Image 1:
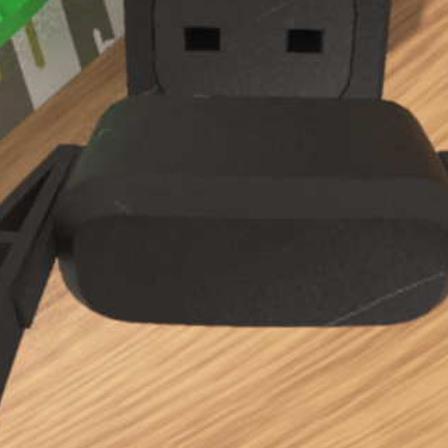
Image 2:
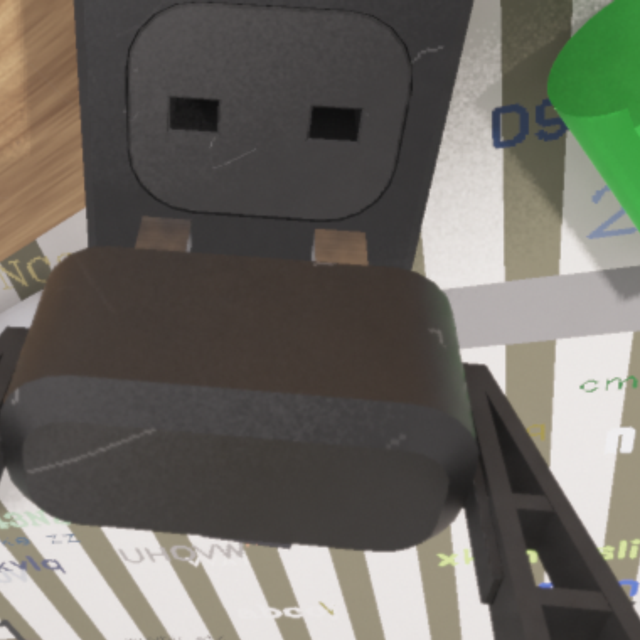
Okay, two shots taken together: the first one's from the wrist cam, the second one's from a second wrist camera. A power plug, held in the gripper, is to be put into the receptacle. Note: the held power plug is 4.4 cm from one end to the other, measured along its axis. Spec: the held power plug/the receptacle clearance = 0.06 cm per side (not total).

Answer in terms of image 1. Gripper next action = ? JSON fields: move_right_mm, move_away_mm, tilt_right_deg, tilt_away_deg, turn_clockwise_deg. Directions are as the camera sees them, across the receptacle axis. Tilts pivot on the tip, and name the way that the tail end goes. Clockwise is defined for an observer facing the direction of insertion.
{"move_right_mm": -0.3, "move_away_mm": -0.6, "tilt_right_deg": 0, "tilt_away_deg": 0, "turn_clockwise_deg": 0}
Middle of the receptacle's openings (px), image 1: (253, 40)
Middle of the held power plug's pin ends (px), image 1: (257, 106)
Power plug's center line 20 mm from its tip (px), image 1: (259, 165)
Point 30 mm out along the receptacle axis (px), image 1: (255, 94)
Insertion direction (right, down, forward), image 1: [0.00, -0.36, 0.93]
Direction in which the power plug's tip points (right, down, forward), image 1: [0.00, -0.36, 0.93]
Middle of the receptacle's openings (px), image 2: (264, 120)
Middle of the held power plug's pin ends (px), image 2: (252, 235)
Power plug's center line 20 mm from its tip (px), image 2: (244, 331)
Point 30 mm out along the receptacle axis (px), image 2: (255, 223)
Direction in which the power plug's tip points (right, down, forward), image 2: [0.10, -0.69, 0.72]
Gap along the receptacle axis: 33.7 mm
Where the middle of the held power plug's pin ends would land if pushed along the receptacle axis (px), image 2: (262, 117)
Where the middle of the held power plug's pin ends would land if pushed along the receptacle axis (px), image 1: (255, 43)
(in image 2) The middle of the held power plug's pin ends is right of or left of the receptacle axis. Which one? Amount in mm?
0.3 mm left
